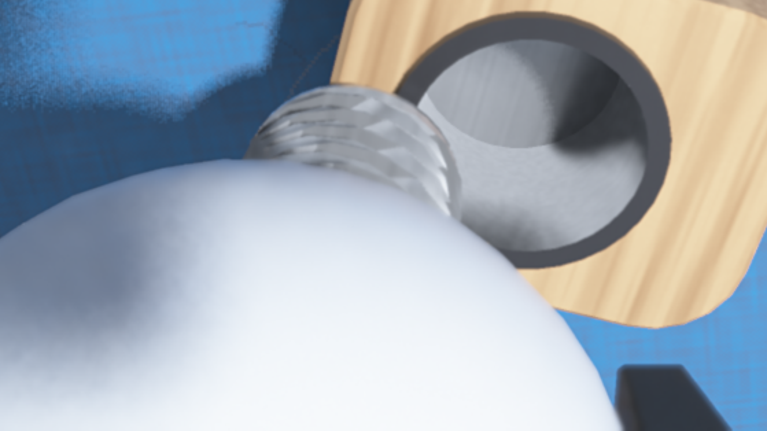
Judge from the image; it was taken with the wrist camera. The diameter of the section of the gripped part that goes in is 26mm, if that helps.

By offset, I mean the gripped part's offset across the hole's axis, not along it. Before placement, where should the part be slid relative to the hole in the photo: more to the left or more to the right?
It should be slid more to the right.
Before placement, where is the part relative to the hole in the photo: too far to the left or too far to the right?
It's too far to the left.
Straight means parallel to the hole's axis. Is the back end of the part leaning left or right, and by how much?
Left, 3°
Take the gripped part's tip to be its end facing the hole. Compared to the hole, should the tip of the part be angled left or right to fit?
Left.
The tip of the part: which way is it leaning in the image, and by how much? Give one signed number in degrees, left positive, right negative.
-3°
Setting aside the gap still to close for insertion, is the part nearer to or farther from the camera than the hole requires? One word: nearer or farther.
farther
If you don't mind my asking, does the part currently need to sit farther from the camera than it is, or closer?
closer
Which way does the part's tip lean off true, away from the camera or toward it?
Away
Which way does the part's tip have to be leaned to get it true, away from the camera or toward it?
Toward
